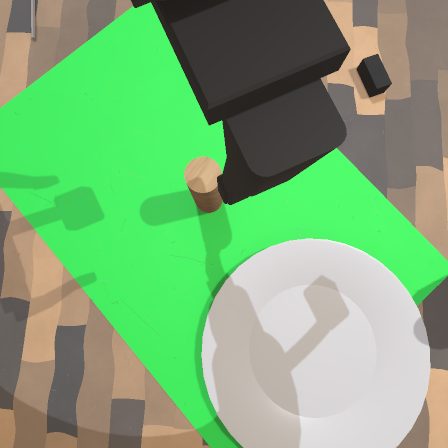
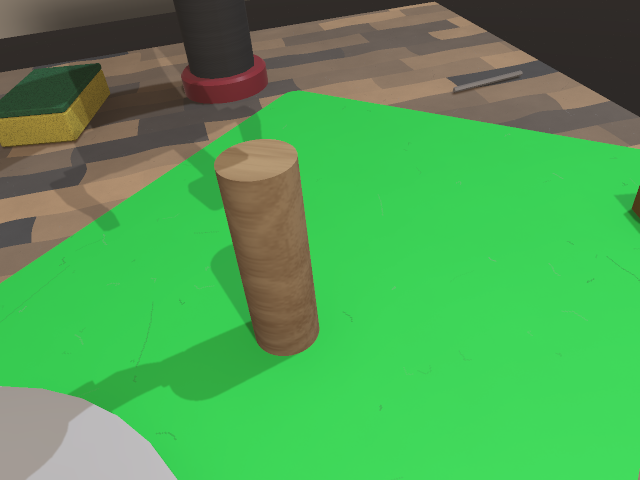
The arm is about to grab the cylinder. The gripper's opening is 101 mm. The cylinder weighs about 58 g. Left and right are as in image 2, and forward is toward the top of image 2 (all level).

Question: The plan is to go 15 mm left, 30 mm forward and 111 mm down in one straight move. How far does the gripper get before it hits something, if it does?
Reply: All the way
